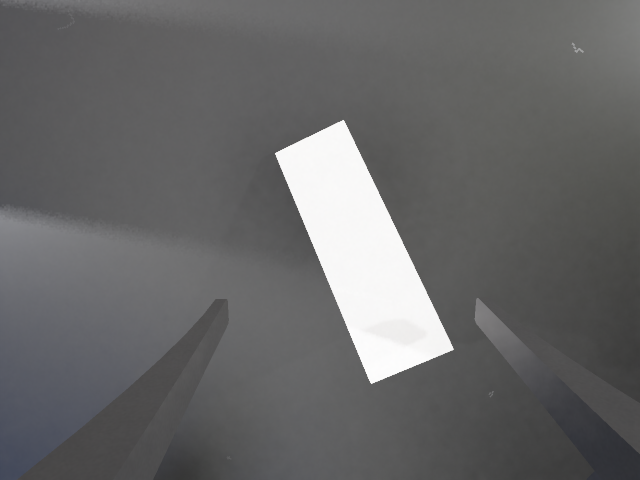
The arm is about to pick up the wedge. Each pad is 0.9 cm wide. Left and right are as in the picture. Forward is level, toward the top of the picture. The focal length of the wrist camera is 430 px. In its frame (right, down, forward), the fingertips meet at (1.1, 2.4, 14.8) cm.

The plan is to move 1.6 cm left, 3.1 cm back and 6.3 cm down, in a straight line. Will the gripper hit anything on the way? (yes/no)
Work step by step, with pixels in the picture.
Path of the gripper's tip: (351, 309) to (309, 317)
Height above the table: 5.4 cm to -0.9 cm
After 2.6 cm, a finger hits the wedge at (451, 345).
Answer: yes

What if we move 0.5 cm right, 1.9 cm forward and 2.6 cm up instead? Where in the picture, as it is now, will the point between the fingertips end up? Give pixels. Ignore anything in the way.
(377, 280)

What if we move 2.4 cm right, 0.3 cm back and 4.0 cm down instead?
(400, 280)
